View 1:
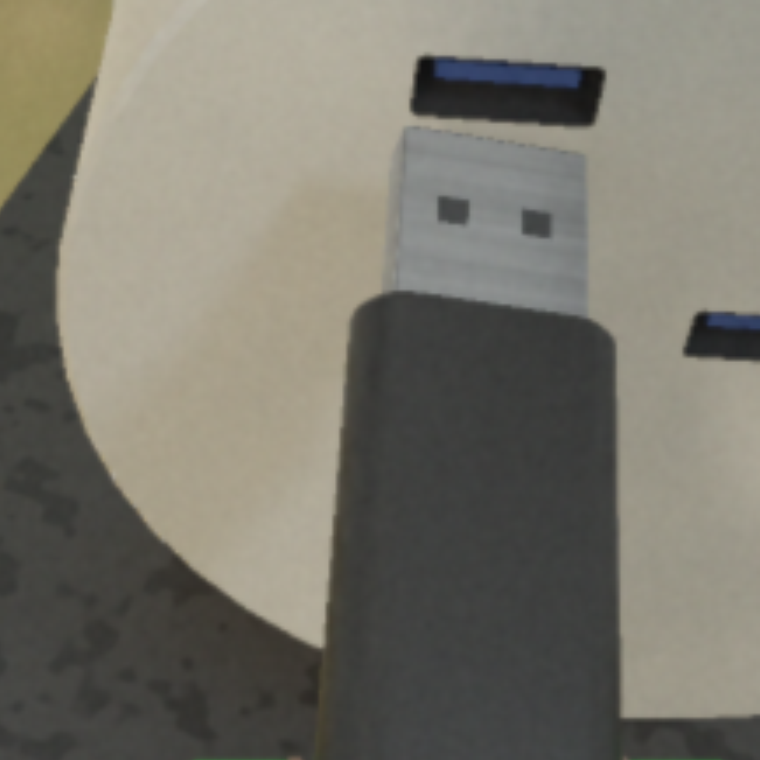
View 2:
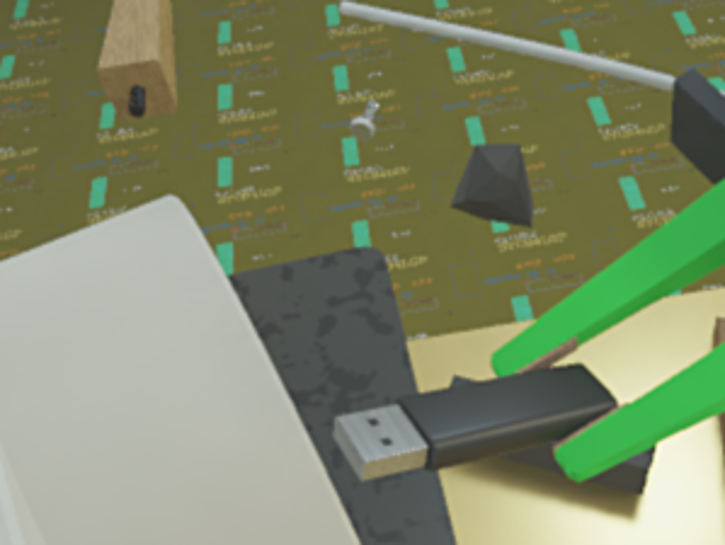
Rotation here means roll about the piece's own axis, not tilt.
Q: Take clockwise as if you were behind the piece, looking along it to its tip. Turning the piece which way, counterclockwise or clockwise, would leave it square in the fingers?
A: counterclockwise

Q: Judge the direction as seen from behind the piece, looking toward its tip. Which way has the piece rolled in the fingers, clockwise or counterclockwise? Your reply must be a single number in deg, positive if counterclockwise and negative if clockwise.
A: -11

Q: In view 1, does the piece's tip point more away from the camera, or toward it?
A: away
